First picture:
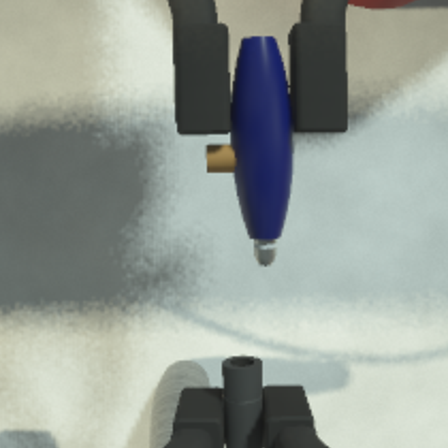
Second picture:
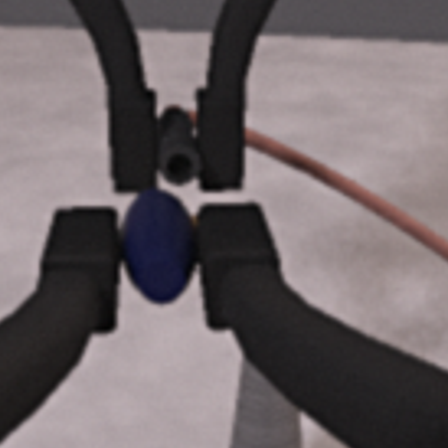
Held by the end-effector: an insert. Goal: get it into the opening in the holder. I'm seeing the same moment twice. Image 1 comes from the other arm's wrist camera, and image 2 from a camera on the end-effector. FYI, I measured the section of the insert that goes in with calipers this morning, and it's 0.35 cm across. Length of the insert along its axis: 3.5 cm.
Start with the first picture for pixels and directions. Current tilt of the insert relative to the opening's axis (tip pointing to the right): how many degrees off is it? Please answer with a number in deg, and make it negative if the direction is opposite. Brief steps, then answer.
Tip at (265, 264)
30 mm back along its center line: (259, 69)
If it were straight, that would be at (261, 70)
The difference has a component of 2.3 px to the left
At about 6.7 px/mm, that's 2.3 / 6.7 = 0.3 mm
Its back end leans asin(0.3 / 30) = 1° that way, so its tip points to the right
Answer: 1
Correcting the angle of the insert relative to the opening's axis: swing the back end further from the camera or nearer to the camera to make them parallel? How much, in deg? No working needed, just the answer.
5° further
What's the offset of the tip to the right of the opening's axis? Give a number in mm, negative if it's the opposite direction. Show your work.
Tip at (265, 264), opening at (242, 362)
Gap along the axis ≈ 16.3 mm
Pushed straight in, it lands at (266, 362)
Its miss has a component of 24.6 px to the right
Scale that way ≈ 6.12 px/mm
Offset = 24.6 / 6.12 = 4.0 mm
Answer: 4.0
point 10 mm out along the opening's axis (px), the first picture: (240, 303)
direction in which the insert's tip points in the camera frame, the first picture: [0.04, 0.95, 0.32]
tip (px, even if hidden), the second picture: (155, 198)
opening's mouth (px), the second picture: (179, 165)
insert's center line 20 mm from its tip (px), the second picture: (158, 240)
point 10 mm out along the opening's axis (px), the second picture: (182, 186)
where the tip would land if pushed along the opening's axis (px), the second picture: (154, 163)
